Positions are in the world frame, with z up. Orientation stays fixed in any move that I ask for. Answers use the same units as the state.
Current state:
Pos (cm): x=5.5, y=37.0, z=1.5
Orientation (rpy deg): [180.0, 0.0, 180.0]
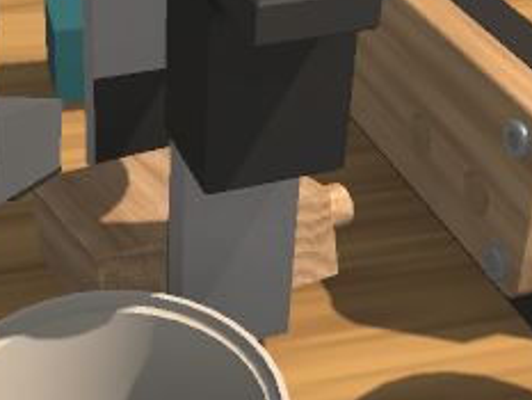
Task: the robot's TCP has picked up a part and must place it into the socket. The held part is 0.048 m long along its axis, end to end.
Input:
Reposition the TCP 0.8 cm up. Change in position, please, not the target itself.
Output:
x=0.0, y=0.0, z=0.8
